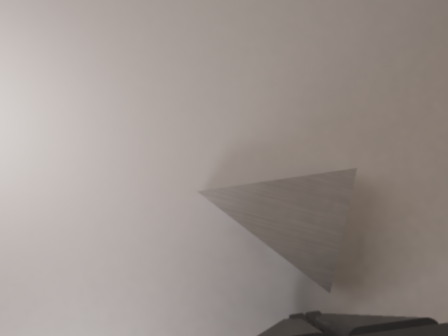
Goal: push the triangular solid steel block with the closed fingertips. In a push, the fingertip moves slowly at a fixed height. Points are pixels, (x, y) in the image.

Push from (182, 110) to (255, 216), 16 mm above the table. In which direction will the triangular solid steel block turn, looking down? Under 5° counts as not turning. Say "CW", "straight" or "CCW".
CCW
